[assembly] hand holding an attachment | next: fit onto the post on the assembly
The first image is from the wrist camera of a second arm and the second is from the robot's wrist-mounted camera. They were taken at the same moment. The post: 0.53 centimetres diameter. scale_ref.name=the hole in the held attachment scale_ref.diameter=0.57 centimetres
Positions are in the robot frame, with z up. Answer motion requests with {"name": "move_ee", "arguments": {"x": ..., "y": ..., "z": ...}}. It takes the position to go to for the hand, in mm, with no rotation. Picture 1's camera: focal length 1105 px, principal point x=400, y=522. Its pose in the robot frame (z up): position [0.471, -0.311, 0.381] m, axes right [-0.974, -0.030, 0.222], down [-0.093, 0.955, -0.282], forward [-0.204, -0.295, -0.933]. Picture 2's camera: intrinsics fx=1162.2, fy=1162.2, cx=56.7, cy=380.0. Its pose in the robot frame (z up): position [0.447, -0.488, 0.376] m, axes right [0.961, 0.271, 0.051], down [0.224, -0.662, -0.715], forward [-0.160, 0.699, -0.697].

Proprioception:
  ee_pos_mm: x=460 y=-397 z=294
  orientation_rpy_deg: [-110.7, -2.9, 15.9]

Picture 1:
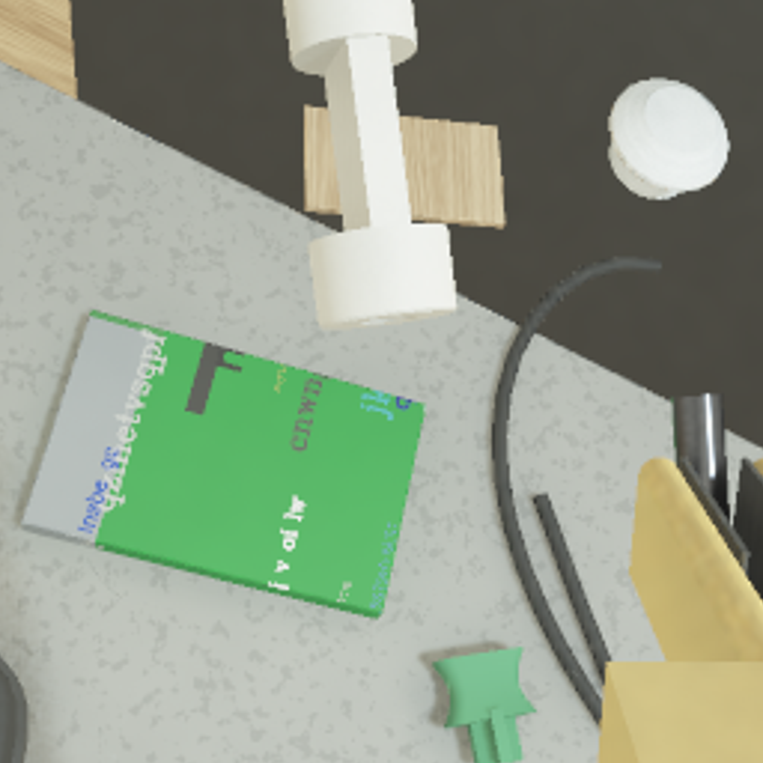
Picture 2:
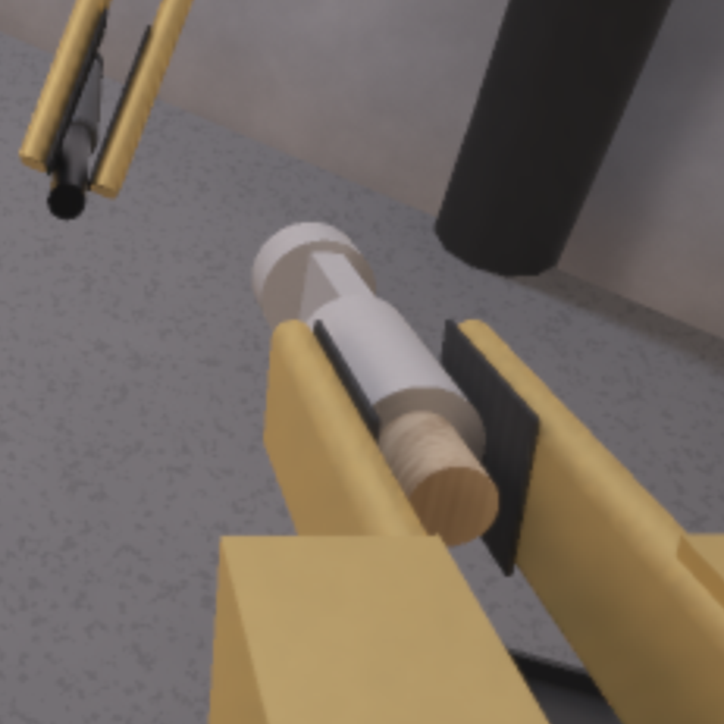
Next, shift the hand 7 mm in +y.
{"name": "move_ee", "arguments": {"x": 460, "y": -390, "z": 294}}
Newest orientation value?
[-110.7, -2.9, 15.9]
